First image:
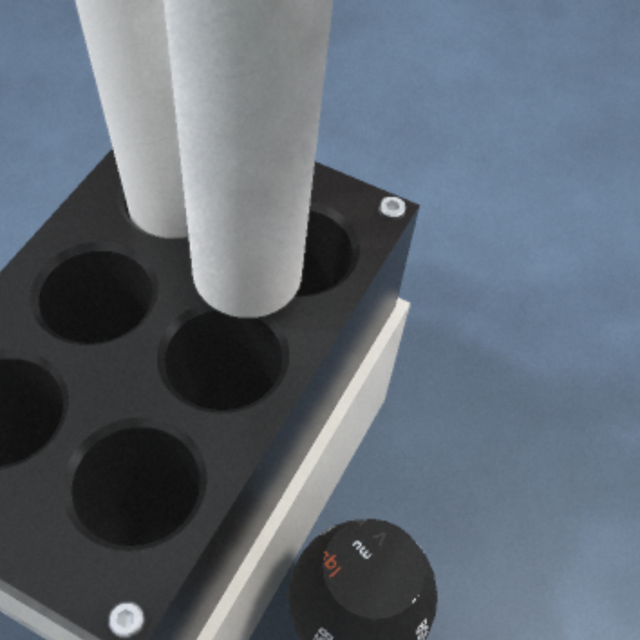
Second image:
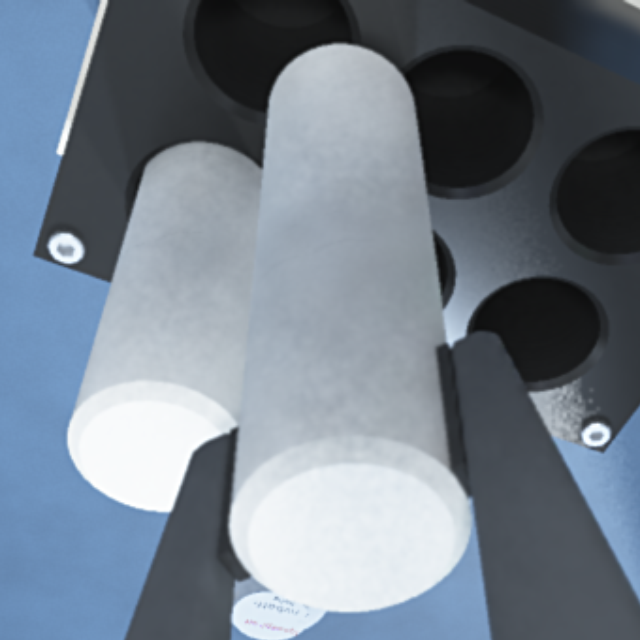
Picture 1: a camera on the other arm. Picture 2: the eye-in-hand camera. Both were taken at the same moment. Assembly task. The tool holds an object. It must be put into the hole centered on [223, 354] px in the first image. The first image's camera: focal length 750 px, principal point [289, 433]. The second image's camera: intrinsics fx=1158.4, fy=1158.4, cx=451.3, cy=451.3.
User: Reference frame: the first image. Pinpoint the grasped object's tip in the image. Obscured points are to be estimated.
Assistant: [247, 276]
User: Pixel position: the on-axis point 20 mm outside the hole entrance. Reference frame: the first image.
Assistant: [216, 303]
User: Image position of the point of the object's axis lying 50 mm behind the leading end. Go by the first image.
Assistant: [248, 111]
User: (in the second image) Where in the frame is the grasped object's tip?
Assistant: [342, 112]
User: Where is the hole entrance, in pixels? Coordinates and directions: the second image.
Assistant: [460, 126]
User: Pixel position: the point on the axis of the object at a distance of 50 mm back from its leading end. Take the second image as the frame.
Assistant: [345, 254]
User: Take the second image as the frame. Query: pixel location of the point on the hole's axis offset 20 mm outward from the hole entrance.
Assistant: [466, 180]
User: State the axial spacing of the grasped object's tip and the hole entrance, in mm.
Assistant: 1.7 mm
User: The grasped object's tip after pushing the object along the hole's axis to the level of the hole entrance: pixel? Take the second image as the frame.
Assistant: [342, 107]
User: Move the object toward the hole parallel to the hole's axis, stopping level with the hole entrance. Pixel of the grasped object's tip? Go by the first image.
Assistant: [247, 280]
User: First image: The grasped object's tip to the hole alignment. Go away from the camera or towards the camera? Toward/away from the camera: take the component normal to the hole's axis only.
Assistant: towards
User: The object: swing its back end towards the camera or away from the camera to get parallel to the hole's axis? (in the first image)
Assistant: away
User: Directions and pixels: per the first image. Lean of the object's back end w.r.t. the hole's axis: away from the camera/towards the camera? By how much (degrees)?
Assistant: towards, 2 degrees
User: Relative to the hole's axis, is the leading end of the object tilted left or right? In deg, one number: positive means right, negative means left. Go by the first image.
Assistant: -2
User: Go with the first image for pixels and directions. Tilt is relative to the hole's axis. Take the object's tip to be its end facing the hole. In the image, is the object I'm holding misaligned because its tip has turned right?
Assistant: No
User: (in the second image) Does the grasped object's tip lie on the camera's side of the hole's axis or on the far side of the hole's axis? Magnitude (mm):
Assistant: camera's side, 4.2 mm
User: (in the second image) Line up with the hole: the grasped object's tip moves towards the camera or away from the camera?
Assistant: away
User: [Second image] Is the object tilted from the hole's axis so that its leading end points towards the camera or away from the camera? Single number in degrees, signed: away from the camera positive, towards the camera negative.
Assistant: 2
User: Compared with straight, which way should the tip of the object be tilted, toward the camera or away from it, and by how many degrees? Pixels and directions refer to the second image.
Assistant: Toward the camera, 2°
